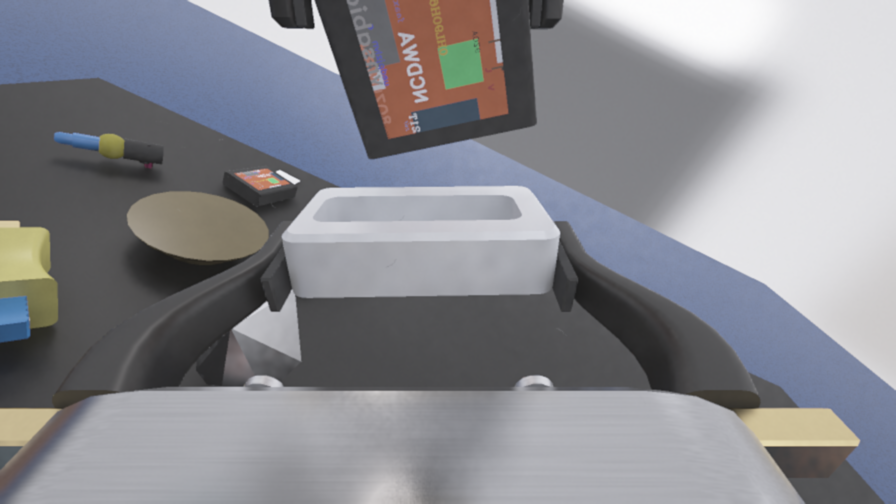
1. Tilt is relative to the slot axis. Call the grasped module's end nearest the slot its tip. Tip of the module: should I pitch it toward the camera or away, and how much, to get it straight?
Toward, 9°
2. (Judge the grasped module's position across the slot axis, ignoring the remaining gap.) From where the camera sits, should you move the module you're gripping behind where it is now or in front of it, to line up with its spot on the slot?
In front
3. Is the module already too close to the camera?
No
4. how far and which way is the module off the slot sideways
9.0 mm right
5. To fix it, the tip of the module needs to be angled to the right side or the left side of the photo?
It needs to be angled to the left side.
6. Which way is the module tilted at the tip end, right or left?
Right
